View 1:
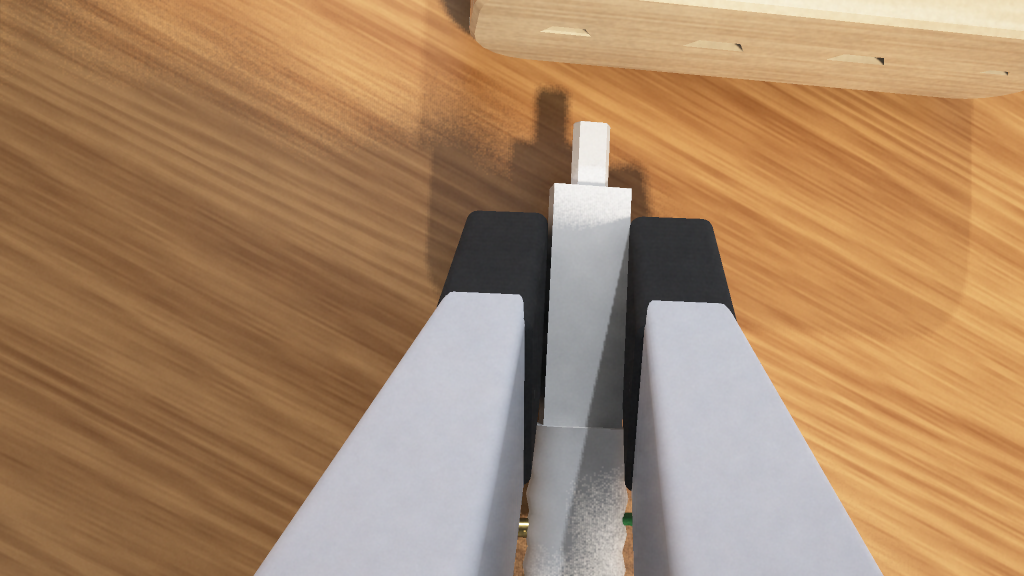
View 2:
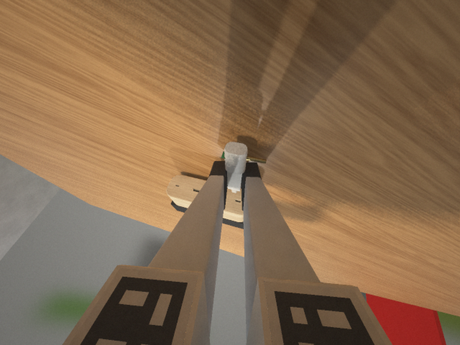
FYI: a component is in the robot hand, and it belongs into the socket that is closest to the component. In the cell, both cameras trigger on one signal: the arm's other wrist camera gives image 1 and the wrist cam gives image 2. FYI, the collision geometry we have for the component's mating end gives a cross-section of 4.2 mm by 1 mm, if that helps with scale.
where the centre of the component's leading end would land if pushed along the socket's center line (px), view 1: (596, 42)
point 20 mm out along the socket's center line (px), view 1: (559, 213)
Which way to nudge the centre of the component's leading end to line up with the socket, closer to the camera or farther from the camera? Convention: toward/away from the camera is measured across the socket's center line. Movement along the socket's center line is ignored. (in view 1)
closer
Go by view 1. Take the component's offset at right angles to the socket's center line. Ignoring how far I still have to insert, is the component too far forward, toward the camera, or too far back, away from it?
It's too far back.
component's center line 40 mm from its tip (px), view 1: (577, 490)
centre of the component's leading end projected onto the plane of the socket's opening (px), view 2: (234, 196)
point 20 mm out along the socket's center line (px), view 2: (239, 190)
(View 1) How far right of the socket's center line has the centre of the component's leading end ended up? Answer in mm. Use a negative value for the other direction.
3
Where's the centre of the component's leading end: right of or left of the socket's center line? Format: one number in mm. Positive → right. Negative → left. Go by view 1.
3
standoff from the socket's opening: 9 mm
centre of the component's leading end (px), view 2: (234, 192)
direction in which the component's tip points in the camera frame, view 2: [0.04, 0.49, 0.87]
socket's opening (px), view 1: (567, 31)
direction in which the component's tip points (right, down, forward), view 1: [0.05, -0.99, 0.09]
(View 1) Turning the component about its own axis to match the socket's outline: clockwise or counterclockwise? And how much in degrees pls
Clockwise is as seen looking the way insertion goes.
0°
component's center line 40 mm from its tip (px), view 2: (235, 160)
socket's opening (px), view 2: (238, 200)
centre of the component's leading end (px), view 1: (592, 123)
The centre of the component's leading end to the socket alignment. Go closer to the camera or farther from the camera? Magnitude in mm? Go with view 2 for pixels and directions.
closer, 3 mm
